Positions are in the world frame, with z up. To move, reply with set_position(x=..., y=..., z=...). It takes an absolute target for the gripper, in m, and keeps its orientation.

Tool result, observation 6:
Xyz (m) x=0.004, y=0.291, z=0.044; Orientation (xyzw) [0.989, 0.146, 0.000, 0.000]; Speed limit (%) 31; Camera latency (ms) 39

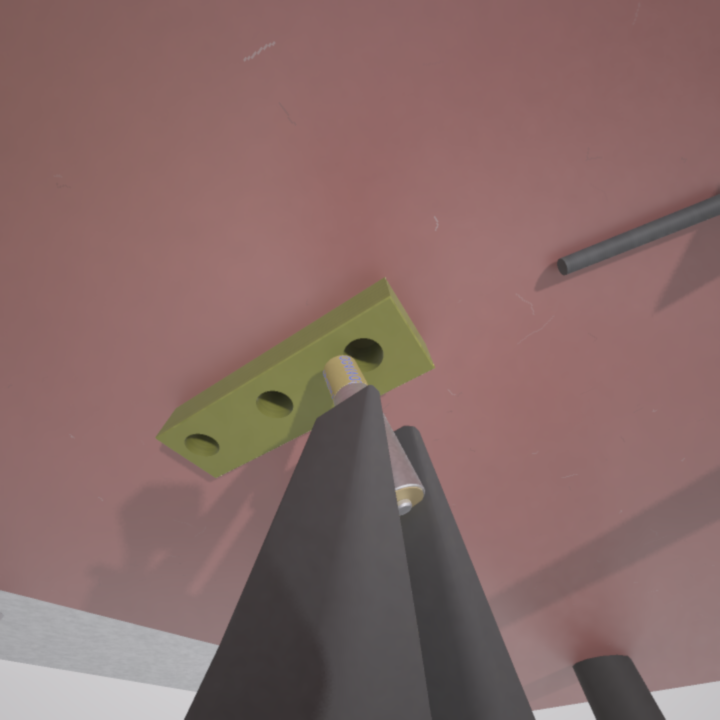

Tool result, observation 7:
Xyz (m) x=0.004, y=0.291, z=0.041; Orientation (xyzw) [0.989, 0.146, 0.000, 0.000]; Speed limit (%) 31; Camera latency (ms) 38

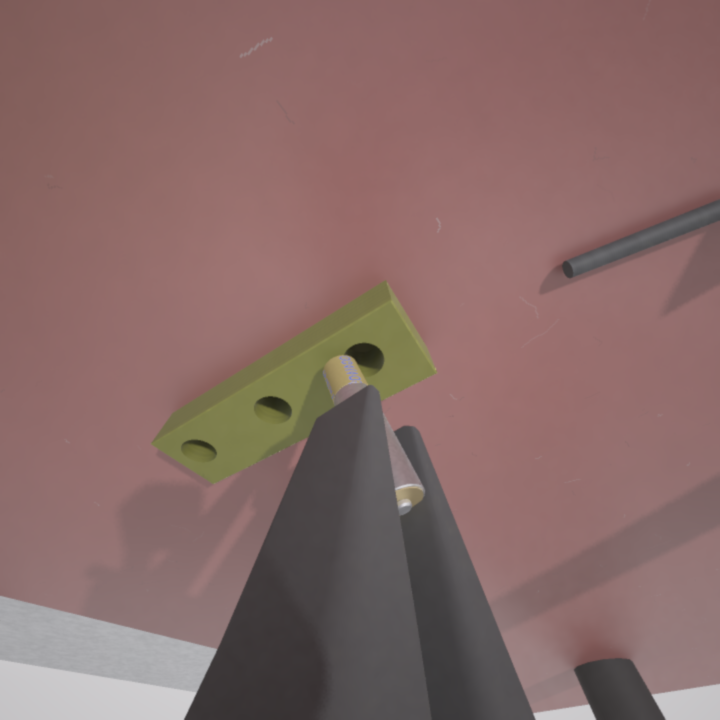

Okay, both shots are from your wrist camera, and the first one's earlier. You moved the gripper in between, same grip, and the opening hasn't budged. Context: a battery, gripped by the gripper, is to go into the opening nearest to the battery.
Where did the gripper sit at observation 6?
x=0.004, y=0.291, z=0.044
